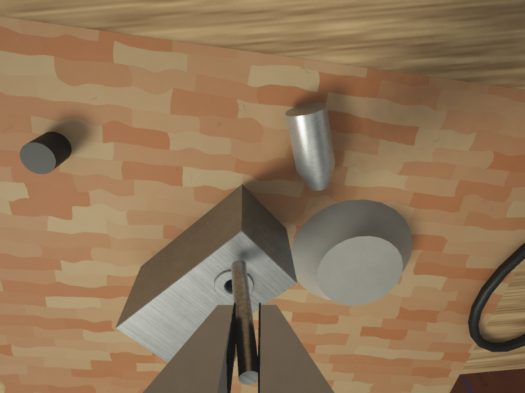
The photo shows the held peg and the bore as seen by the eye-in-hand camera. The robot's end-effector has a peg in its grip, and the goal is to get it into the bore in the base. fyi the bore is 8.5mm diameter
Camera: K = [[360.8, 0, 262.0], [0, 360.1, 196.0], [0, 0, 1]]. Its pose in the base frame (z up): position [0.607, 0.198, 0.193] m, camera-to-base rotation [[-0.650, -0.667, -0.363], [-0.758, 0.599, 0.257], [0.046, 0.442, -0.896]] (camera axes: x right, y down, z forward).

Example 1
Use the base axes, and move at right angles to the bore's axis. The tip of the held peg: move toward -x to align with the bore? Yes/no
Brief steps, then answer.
Move to the right ≈ -2.0 mm, along [-0.69, -0.72, 0.00]
Move further from the camera ≈ 14.9 mm, along [-0.72, 0.69, 0.00]
x: -2.0 × -0.69 + 14.9 × -0.72 = -9.3 mm
Answer: yes
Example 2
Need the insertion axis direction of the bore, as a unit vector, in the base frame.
[0.00, 0.00, -1.00]
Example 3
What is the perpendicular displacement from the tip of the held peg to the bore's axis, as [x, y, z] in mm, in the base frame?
[-9.4, 11.7, 0.0]
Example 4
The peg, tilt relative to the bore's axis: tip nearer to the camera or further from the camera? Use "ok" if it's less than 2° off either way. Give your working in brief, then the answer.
Tip at (238, 266)
50 mm back along its center line: (247, 360)
If it were straight, that would be at (236, 356)
The difference has a component of 4.9 px further from the camera
At about 2.04 px/mm, that's 4.9 / 2.04 = 2.4 mm
Its back end leans asin(2.4 / 50) = 3° that way, so its tip points nearer to the camera
Answer: nearer
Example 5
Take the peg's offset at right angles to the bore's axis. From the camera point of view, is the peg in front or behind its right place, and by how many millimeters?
In front, 14.9 mm
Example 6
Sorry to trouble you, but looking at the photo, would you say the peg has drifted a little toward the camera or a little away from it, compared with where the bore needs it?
toward
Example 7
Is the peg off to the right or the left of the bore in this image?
The right
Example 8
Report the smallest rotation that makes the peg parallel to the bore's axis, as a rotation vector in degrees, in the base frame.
[-1, 5, 0]
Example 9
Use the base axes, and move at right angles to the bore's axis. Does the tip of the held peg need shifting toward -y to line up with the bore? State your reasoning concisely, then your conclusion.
Move to the right ≈ -2.0 mm, along [-0.69, -0.72, 0.00]
Move further from the camera ≈ 14.9 mm, along [-0.72, 0.69, 0.00]
y: -2.0 × -0.72 + 14.9 × 0.69 = 11.7 mm
Answer: no
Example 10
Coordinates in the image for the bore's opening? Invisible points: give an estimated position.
(233, 286)
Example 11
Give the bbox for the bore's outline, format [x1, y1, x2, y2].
[225, 280, 242, 293]
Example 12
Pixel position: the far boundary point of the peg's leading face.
(238, 272)
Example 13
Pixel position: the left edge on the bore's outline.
(225, 286)
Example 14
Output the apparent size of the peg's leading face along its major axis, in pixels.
15
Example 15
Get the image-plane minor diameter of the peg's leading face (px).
12
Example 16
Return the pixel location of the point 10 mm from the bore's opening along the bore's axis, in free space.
(233, 301)
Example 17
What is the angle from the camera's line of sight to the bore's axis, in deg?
40
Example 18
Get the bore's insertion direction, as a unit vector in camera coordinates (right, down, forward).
[-0.05, -0.44, 0.90]
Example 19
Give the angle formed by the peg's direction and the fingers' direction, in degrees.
17
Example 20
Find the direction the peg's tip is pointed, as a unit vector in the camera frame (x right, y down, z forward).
[-0.12, -0.49, 0.87]
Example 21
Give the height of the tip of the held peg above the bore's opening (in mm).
3.1
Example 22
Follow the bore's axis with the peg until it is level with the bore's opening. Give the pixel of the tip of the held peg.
(238, 262)
